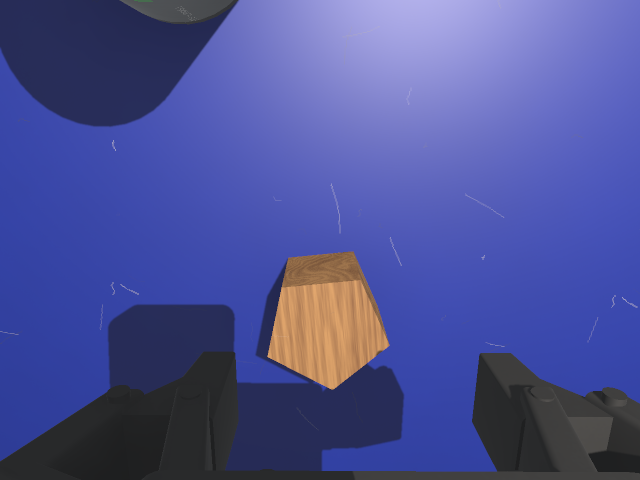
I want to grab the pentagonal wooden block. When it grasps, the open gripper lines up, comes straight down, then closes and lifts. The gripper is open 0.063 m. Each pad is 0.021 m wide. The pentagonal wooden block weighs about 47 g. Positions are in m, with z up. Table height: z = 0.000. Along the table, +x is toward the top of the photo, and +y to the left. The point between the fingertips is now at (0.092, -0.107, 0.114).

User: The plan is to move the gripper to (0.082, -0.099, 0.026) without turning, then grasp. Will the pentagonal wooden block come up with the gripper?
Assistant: Yes

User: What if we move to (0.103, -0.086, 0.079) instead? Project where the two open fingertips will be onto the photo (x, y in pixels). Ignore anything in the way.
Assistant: (193, 297) and (382, 298)

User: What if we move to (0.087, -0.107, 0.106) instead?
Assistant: (243, 386) and (464, 387)

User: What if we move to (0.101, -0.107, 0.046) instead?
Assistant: (265, 270) and (421, 271)

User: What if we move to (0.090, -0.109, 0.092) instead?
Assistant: (257, 351) and (459, 352)

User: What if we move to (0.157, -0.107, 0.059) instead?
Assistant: (256, 129) and (439, 130)

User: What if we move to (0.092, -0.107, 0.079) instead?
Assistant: (255, 328) and (441, 329)
